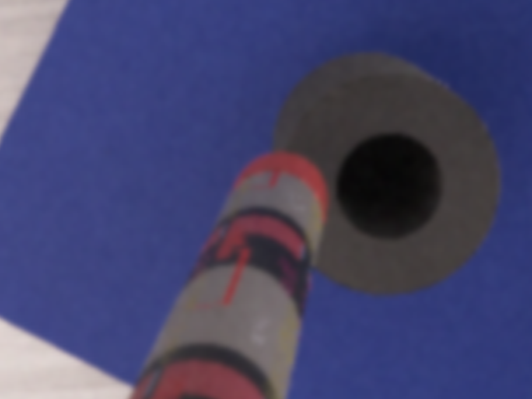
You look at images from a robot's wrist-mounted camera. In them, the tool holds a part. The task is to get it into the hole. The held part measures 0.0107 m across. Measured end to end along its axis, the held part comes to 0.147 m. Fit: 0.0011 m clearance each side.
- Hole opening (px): (389, 186)
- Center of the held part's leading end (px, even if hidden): (280, 198)
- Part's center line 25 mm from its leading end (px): (266, 239)
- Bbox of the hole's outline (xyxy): [336, 132, 442, 239]
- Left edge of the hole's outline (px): (335, 186)
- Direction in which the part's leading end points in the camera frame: [0.13, -0.31, 0.94]
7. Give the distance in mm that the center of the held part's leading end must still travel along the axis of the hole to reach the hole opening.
Hard to tell when looking along the axis: probably 0 to 24 mm. A side view would settle it.
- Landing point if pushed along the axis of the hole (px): (278, 185)
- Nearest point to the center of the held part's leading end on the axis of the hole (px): (397, 199)
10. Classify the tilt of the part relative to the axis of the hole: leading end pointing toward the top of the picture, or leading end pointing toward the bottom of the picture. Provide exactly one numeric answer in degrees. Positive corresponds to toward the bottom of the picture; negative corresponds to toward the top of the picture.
-3
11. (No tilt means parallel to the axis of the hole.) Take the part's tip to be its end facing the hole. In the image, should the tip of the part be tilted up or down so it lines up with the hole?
down
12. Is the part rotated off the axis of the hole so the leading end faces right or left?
Right
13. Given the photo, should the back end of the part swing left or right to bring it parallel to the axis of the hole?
Right
